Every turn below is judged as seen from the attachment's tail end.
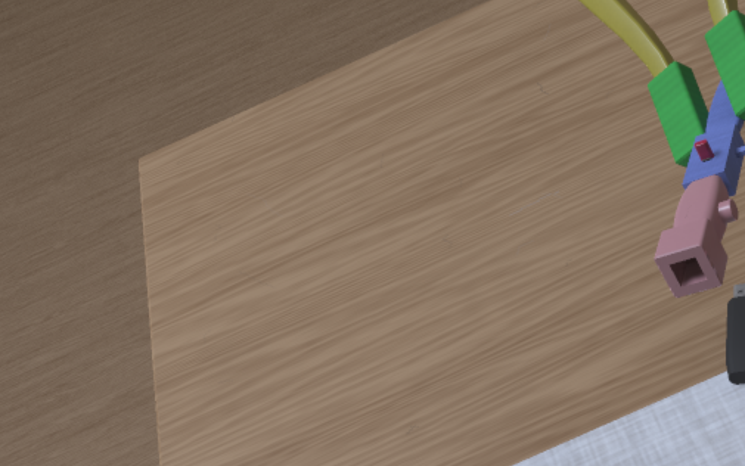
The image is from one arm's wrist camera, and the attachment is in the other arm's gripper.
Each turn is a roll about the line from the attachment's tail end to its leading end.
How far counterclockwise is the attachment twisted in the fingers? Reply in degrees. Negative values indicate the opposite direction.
19
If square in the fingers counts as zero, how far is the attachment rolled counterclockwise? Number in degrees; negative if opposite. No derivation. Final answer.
19
